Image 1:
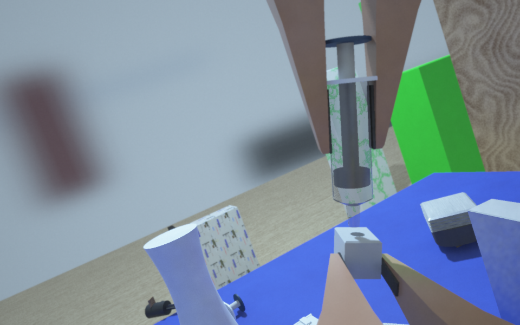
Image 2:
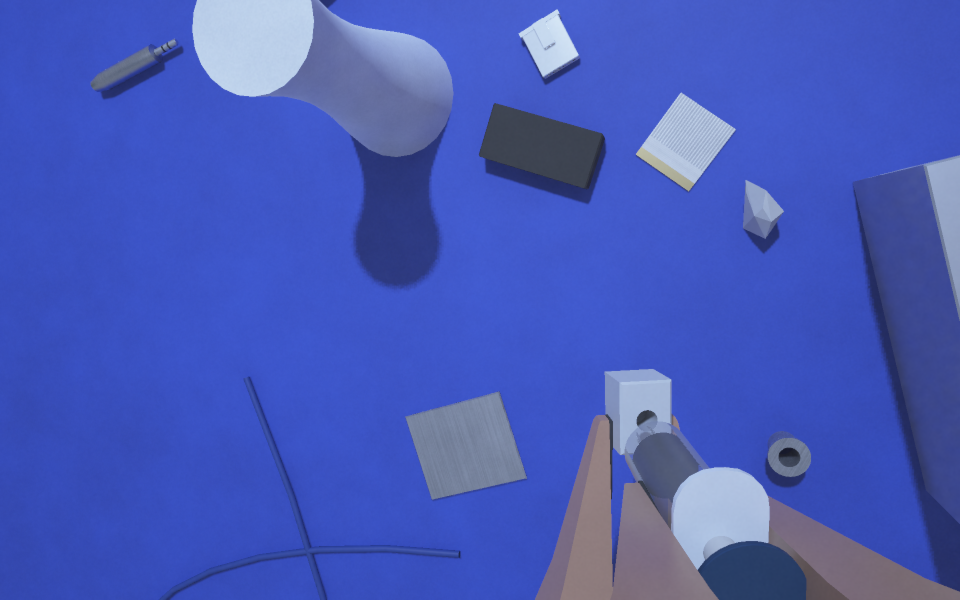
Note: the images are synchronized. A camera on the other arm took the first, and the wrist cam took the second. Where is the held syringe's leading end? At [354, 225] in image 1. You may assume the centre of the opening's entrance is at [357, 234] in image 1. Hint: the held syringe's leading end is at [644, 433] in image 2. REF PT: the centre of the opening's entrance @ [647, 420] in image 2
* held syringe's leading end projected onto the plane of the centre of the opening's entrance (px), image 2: [639, 428]
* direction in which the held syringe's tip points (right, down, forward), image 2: [0.00, -0.18, 0.98]
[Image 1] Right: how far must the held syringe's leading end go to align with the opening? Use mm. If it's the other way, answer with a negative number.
+2
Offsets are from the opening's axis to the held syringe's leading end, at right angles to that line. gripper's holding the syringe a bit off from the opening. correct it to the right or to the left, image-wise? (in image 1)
to the right
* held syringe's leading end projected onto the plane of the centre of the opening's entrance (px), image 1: [353, 235]
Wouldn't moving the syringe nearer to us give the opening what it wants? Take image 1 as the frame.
No
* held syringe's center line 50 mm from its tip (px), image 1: [348, 108]
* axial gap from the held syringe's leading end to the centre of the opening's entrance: 4 mm
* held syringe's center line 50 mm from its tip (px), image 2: [701, 521]
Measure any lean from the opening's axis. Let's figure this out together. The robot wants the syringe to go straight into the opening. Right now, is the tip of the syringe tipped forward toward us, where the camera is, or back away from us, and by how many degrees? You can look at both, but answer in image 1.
Back away from us, 6 degrees.
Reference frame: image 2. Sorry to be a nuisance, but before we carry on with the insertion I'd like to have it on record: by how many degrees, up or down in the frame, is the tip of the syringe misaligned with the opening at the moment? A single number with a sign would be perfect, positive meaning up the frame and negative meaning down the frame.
+5°
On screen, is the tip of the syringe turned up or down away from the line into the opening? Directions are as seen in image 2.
up
